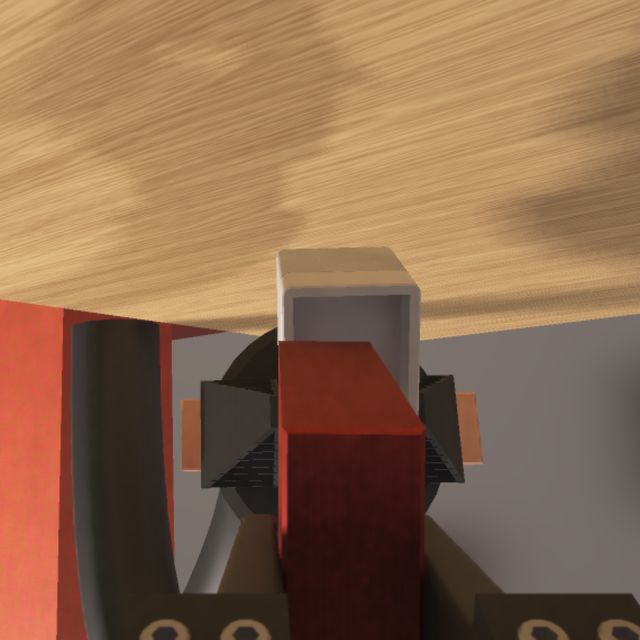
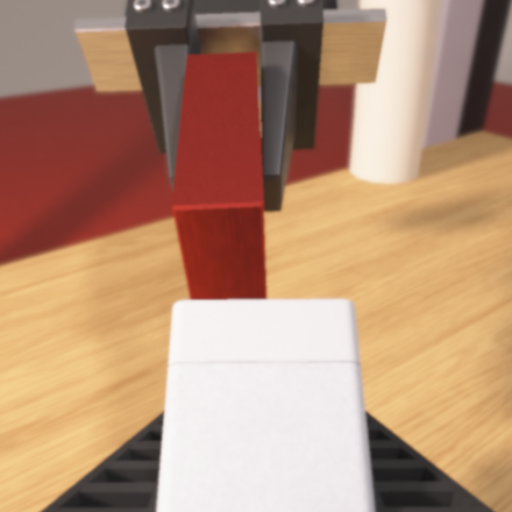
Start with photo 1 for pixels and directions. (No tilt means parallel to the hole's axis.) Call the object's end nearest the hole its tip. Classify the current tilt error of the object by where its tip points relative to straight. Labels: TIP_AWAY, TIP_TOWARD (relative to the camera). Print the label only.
TIP_AWAY
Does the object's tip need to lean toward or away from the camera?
It needs to lean toward the camera.
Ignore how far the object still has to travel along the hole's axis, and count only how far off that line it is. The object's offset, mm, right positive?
-8 mm
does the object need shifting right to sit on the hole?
yes
